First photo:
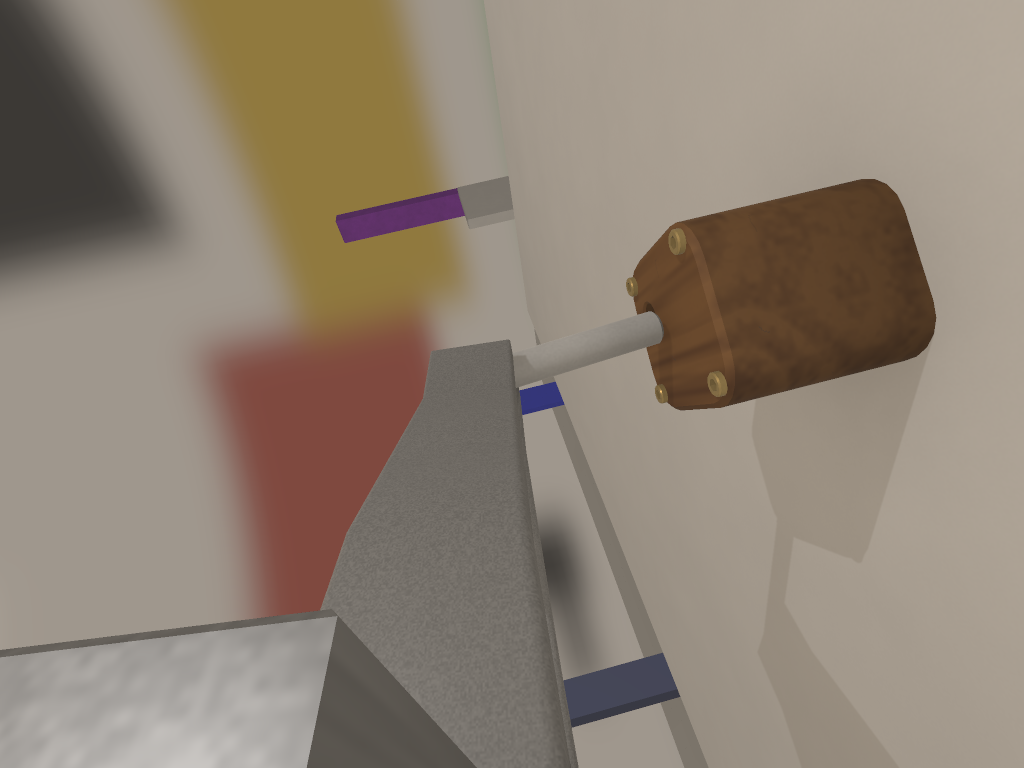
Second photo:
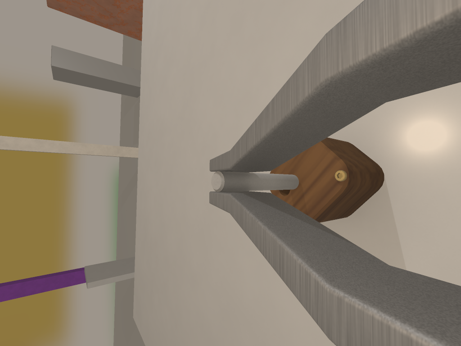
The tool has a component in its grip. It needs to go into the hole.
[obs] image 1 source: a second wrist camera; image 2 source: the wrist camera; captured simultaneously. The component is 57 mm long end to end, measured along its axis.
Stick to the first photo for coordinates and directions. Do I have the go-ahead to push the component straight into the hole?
No. Swing the component's back end 3° up in the image and 4° away from the camera, pivoting on its tip. Shift the component 2.2 mm up in the image and 9.3 mm away from the camera. Then push it straight in.
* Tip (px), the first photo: (656, 326)
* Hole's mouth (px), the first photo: (650, 319)
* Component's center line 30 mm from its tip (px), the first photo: (547, 360)
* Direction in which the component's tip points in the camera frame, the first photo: [0.95, -0.30, 0.12]
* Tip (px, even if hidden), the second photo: (293, 182)
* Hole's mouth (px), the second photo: (283, 188)
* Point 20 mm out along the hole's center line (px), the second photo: (260, 189)
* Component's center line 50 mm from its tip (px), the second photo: (229, 181)
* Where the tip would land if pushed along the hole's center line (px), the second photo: (295, 182)
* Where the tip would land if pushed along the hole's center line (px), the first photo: (664, 324)

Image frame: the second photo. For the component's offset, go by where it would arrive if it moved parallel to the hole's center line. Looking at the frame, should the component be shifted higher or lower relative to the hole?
Lower

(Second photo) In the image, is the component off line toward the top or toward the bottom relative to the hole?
Toward the top

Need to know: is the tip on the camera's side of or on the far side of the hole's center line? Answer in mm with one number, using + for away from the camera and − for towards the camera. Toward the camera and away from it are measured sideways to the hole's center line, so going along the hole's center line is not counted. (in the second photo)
-8.7

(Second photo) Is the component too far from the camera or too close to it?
Too close to the camera, by 8.7 mm.
